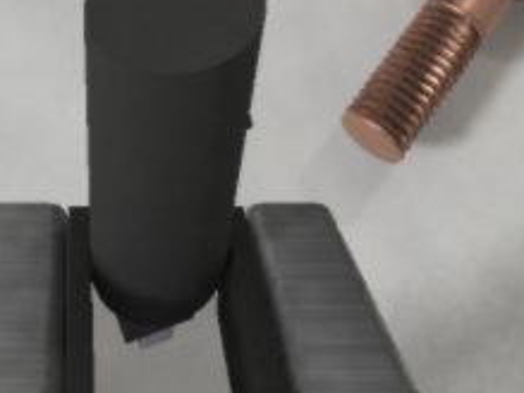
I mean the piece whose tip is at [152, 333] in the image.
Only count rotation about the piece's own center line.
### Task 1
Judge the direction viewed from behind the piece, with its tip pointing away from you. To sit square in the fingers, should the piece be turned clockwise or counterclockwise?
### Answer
Clockwise
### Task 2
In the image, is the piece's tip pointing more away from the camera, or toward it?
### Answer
Away
